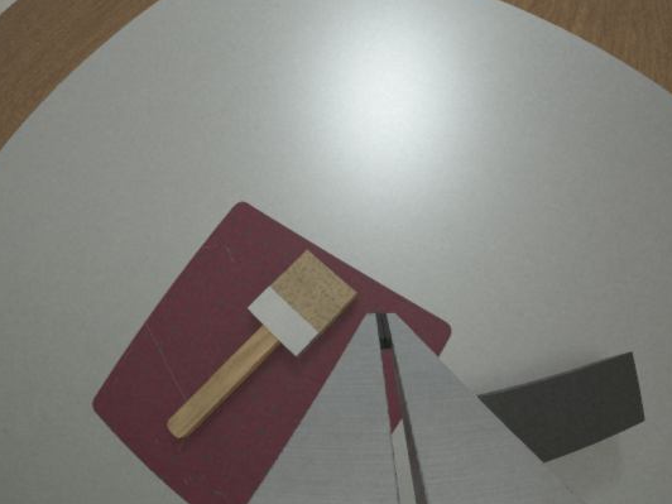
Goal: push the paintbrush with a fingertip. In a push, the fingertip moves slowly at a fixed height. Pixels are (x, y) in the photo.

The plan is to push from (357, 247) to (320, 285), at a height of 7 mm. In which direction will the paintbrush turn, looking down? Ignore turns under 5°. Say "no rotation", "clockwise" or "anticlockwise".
no rotation
